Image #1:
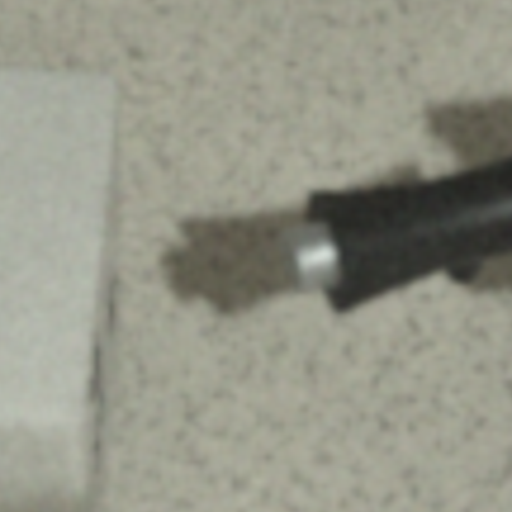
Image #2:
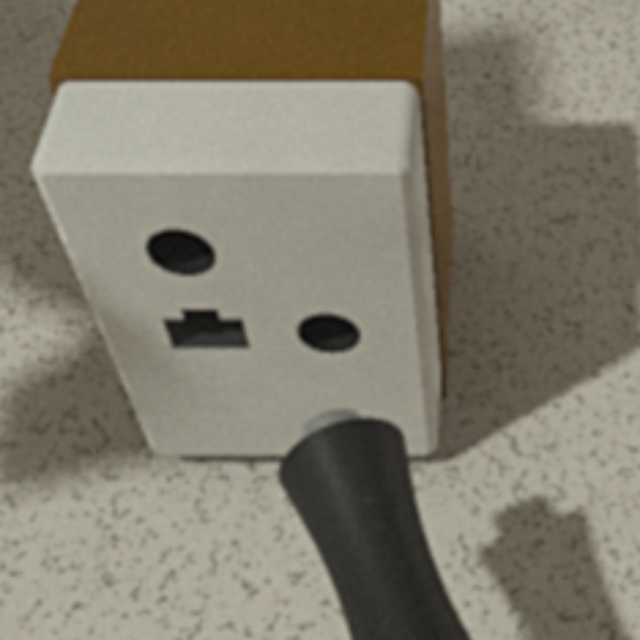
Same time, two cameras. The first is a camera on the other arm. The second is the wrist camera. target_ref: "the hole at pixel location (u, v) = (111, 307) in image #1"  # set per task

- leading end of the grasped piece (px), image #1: (289, 262)
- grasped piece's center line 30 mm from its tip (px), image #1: (492, 210)
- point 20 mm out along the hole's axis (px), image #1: (252, 318)
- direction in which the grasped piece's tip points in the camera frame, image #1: [-0.96, 0.26, -0.12]
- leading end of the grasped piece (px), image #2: (331, 429)
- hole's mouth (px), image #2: (328, 333)
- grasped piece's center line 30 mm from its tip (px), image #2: (401, 618)
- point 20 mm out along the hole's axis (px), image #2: (315, 441)
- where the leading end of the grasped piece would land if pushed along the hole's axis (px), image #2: (346, 293)
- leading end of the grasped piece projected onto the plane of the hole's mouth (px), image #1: (113, 249)
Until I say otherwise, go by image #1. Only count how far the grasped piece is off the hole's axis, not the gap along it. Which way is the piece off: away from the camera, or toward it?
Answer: toward
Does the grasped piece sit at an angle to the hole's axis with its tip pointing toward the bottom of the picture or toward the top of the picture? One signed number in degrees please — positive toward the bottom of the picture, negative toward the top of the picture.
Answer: 18
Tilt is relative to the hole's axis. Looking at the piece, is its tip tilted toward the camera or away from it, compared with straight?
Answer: toward
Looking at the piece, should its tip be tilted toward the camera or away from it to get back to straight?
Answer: away
